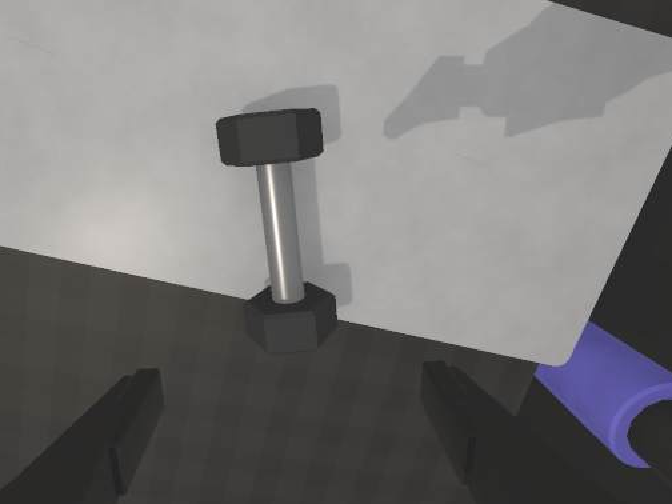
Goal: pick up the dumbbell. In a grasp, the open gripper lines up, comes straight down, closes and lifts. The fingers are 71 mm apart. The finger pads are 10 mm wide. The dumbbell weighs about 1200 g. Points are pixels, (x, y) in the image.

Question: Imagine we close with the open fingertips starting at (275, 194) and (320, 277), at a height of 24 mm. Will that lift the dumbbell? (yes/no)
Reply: no
